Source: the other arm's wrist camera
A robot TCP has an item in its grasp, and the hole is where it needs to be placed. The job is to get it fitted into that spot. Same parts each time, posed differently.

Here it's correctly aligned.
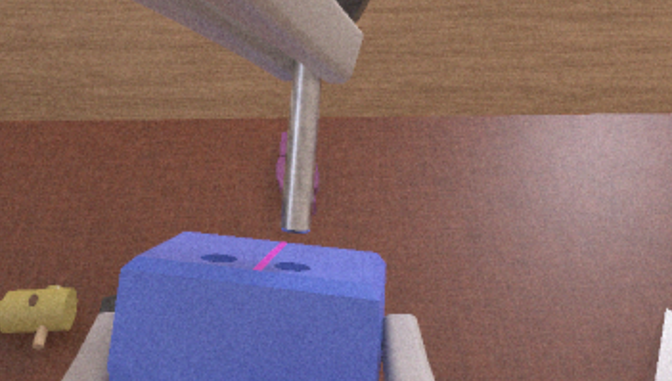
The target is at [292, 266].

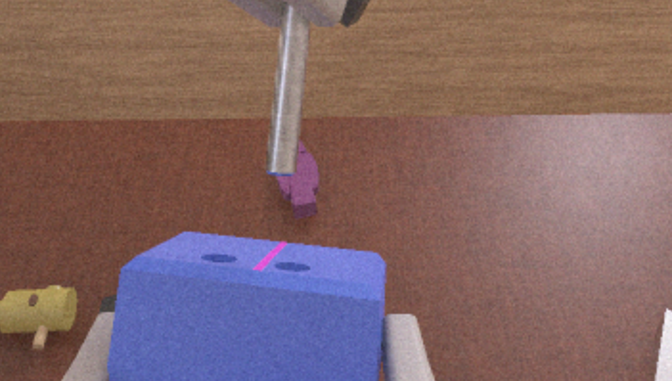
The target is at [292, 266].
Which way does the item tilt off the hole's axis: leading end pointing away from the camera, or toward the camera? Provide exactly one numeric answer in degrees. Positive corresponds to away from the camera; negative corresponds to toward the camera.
3

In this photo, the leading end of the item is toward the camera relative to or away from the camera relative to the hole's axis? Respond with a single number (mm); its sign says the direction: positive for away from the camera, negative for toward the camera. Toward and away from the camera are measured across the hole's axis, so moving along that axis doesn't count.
-3

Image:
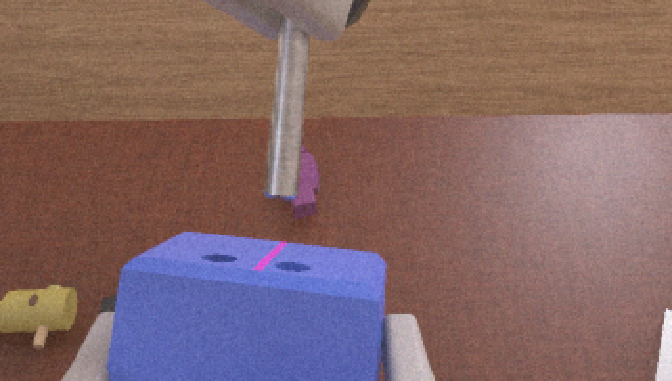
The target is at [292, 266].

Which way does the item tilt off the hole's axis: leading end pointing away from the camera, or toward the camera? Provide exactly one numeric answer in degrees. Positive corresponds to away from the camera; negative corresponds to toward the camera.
-2

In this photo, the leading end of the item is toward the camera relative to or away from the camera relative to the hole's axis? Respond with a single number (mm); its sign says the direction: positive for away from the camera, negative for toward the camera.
-11

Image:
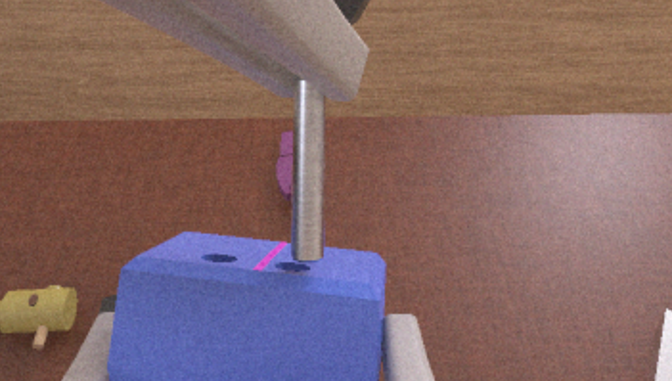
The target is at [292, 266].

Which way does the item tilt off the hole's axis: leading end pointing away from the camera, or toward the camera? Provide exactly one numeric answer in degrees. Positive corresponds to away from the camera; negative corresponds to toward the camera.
5

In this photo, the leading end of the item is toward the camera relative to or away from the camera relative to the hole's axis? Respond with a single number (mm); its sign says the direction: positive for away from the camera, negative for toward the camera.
-4

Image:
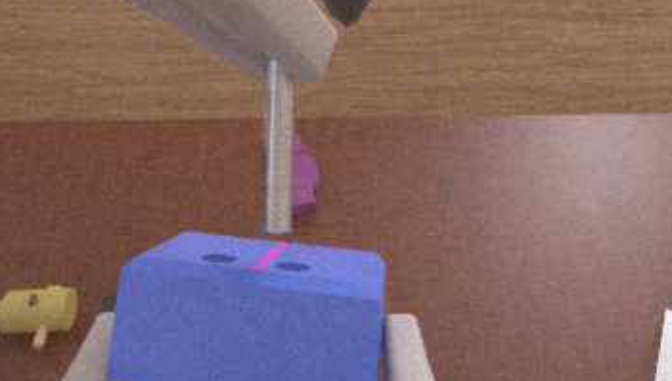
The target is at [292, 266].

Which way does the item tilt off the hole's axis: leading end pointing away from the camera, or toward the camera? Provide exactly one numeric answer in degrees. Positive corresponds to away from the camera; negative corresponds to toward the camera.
-3

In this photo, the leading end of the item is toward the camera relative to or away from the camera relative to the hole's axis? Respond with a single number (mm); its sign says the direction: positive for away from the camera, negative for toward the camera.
-3

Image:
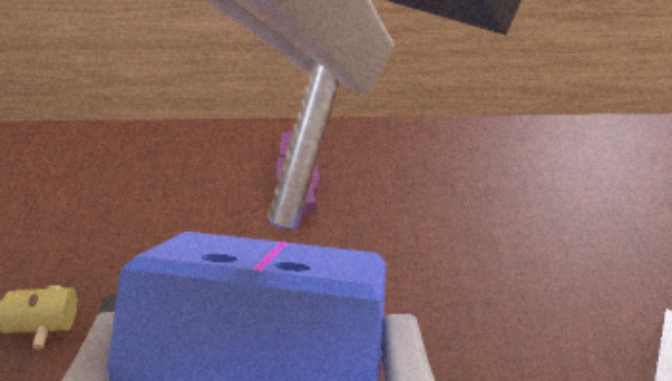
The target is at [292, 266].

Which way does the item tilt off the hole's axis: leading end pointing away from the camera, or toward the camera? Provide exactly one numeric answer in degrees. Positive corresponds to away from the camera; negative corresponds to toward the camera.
11

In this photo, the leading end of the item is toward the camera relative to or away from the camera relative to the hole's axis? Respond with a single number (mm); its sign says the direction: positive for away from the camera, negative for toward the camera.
-2

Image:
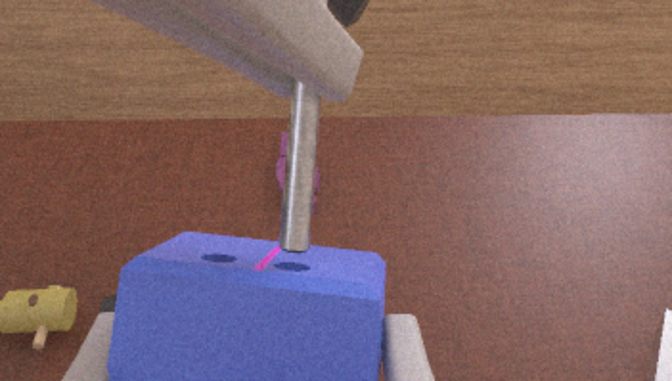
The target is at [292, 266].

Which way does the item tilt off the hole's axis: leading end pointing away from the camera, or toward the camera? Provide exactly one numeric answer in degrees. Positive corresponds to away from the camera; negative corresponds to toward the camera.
0

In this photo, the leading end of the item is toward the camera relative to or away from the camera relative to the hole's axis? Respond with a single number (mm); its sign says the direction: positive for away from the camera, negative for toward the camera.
0
